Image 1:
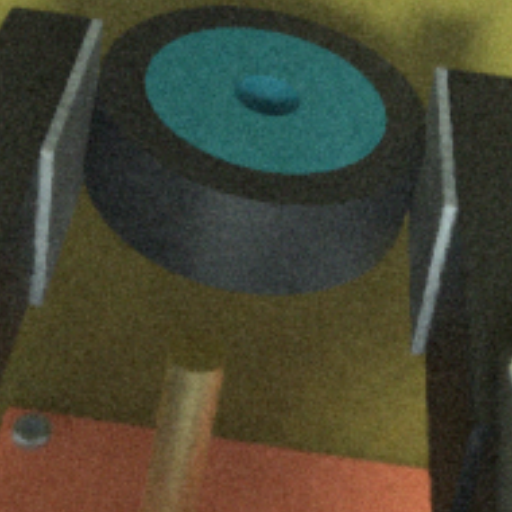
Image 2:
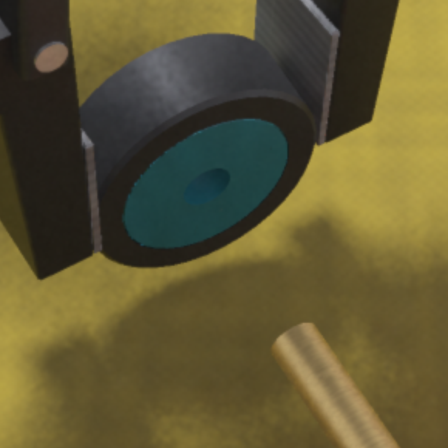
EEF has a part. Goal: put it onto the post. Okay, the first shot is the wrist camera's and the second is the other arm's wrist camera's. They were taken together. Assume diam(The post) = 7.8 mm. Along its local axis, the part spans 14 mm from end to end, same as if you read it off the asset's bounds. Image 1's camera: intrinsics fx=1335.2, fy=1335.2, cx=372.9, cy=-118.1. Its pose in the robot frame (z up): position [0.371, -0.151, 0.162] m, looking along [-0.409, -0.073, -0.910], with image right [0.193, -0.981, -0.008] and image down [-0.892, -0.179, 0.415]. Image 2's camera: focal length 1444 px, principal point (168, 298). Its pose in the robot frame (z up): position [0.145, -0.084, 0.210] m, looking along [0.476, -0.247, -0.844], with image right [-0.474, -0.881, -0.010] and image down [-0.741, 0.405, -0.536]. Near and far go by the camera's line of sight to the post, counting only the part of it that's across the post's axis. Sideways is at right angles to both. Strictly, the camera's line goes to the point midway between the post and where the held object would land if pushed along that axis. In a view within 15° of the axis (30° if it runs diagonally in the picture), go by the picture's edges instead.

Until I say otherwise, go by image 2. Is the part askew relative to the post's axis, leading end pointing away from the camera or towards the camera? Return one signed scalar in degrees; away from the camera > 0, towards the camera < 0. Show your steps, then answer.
Leading end at (207, 186)
10 mm back along its center line: (179, 142)
If it were straight, that would be at (177, 143)
The difference has a component of 0.6 px away from the camera
At about 3.37 px/mm, that's 0.6 / 3.37 = 0.2 mm
Its tail end leans asin(0.2 / 10) = 1° that way, so its leading end points towards the camera
Answer: -1
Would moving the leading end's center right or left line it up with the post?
left
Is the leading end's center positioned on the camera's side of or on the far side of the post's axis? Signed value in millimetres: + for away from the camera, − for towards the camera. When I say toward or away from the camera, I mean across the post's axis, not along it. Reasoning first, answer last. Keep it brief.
Image 2: leading end at (207, 186), post at (293, 339)
Image 1: leading end at (245, 183), post at (198, 351)
Let g be the gap along the axis, d the offset away from image 2's camera, and s the offset to the right in image 2
s ≈ 2.4 mm
In image 2 it looks 27.9 mm out along the axis: 0.91 g - 0.41 d = 27.9
In image 1 it looks 20.4 mm out along the axis: 0.71 g + 0.66 d - 0.24 s = 20.4
Solving: g = 30.3 mm, d = -0.8 mm
Answer: -0.8
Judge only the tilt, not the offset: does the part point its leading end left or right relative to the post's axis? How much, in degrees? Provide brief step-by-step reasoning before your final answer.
Leading end at (207, 186)
10 mm back along its center line: (179, 142)
If it were straight, that would be at (177, 143)
The difference has a component of 2.3 px right
At about 6.13 px/mm, that's 2.3 / 6.13 = 0.4 mm
Its tail end leans asin(0.4 / 10) = 2° that way, so its leading end points left
Answer: left, 2°
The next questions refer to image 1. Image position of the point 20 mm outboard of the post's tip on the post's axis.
(219, 236)
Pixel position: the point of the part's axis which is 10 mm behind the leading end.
(261, 119)
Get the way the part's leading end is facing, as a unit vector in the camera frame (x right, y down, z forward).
[-0.23, 0.89, 0.40]
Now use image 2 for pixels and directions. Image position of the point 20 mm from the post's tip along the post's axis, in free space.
(227, 243)
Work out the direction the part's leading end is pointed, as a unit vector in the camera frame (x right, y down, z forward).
[0.44, 0.76, -0.49]
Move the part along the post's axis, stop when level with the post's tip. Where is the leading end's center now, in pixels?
(305, 328)
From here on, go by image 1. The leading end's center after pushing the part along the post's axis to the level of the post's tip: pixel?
(211, 362)
